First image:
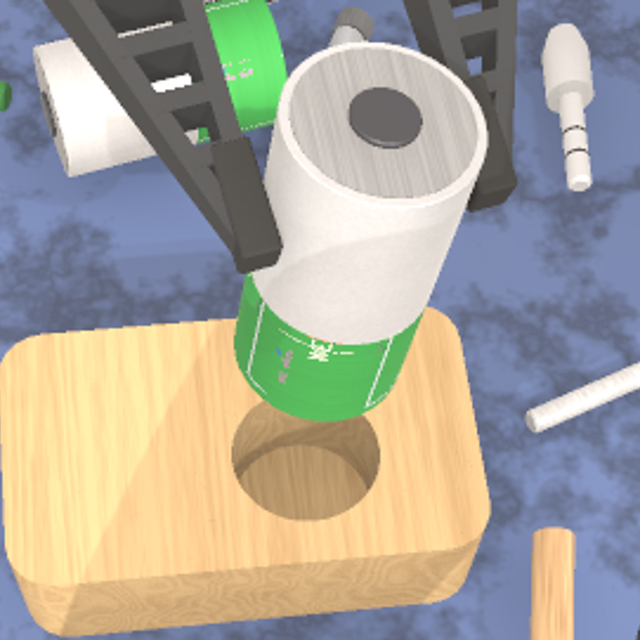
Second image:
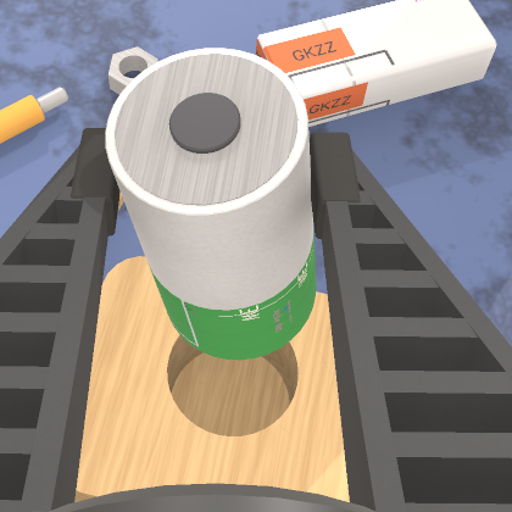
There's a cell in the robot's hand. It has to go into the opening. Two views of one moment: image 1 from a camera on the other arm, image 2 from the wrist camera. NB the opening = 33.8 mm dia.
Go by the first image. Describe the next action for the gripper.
Swing the cell's rear end 7° to the left and 3° nearer to the camera, pivoting on its tip. Shift the cell 0.6 mm to the left and 1.8 mm further from the camera. Then push it straight in.
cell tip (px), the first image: (317, 349)
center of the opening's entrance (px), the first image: (305, 453)
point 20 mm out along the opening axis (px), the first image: (309, 408)
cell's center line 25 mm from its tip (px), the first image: (341, 268)
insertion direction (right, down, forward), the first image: [-0.02, 0.35, 0.94]
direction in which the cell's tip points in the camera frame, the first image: [-0.14, 0.39, 0.91]
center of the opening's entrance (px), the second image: (232, 370)
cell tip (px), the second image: (239, 287)
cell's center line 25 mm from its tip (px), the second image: (228, 232)
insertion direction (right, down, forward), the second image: [-0.03, 0.56, 0.83]
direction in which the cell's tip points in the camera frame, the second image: [0.10, 0.56, 0.82]
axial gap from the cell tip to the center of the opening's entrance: 45.6 mm
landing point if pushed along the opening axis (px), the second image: (233, 363)
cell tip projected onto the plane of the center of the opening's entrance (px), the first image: (307, 460)
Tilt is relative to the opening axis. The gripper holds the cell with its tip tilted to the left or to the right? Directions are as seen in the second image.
The tip is tilted to the right.
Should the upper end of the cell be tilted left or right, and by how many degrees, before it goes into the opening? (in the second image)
Right, 7 degrees
